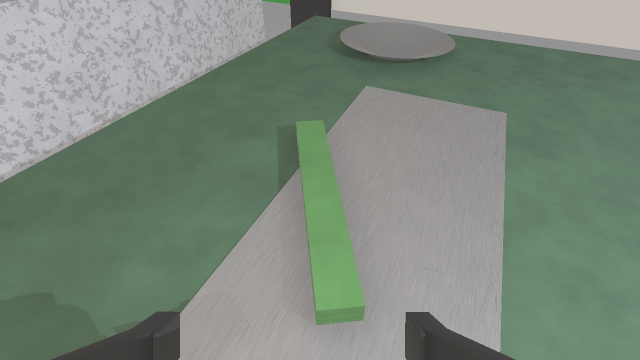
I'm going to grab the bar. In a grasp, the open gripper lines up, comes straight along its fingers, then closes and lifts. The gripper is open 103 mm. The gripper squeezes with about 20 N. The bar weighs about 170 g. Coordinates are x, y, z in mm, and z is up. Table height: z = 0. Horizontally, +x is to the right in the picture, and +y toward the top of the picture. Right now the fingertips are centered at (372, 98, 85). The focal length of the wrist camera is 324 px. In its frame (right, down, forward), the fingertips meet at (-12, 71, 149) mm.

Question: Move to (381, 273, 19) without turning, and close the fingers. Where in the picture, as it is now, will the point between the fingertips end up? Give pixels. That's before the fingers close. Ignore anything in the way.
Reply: (315, 187)

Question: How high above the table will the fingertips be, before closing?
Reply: 19 mm

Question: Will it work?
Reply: Yes.

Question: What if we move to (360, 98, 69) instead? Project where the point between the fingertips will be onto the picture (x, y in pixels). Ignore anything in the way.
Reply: (270, 348)

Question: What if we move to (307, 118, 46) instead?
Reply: (186, 328)

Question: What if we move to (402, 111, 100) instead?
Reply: (359, 292)

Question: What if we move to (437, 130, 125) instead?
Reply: (435, 225)

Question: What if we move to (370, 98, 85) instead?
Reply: (289, 334)

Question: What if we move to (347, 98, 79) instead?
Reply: (241, 340)
